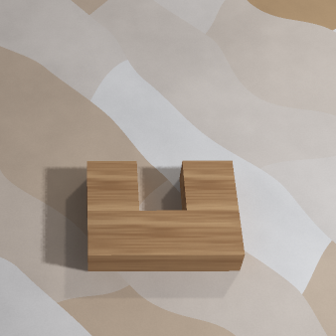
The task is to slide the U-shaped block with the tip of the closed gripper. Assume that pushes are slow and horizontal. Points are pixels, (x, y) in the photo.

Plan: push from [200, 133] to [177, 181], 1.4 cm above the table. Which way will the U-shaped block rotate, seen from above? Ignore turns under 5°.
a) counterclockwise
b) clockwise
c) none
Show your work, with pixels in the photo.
In the photo, it goes mostly down.
The center of mass is at [161, 219]. Projected to the push's height, it's at [162, 214].
The push's line passes through the center of mass.
Pushing down, through the center of mass, slides it with almost no turn.
Answer: c
